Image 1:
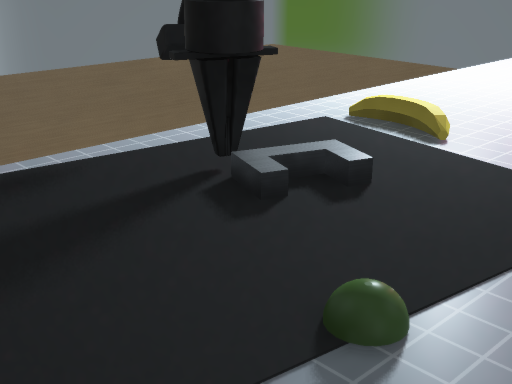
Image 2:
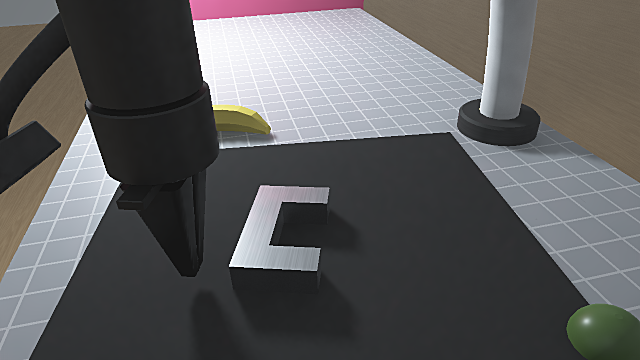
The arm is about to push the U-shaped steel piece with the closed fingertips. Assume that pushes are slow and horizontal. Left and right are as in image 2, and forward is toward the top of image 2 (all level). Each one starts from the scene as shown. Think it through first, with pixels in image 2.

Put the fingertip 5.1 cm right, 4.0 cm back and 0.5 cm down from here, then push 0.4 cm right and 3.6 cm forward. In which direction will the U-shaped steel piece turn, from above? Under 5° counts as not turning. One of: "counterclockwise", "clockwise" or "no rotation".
Center of mass: (278, 233)
Path: (256, 316) to (267, 276)
Looking along the push, its line passes 0.1 cm left of the center of mass.
That leaves almost no lever to turn it.
Answer: no rotation

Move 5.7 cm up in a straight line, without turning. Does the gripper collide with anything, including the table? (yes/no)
Path of the gripper's tip: (192, 269) to (176, 205)
Height above the table: 1.1 cm to 6.8 cm
Nothing is in the way.
Answer: no

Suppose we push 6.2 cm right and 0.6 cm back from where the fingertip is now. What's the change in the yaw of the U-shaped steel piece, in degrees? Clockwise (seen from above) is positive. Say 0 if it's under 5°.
Center of mass: (278, 233)
Path: (192, 269) to (277, 273)
Looking along the push, its line passes 4.4 cm right of the center of mass.
Pushing on the right turns it counterclockwise.
Answer: -28

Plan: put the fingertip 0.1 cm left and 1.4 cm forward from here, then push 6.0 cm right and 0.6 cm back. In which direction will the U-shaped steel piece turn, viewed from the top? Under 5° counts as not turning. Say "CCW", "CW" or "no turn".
Center of mass: (278, 233)
Path: (195, 255) to (274, 259)
Looking along the push, its line passes 3.0 cm right of the center of mass.
Pushing on the right turns it counterclockwise.
Answer: CCW

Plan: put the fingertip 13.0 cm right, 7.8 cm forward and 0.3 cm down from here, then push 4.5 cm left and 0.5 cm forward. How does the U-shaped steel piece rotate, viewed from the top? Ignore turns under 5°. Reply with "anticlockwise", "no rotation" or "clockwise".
Center of mass: (278, 233)
Path: (363, 205) to (312, 203)
Looking along the push, its line passes 4.7 cm right of the center of mass.
Pushing on the right turns it counterclockwise.
Answer: anticlockwise
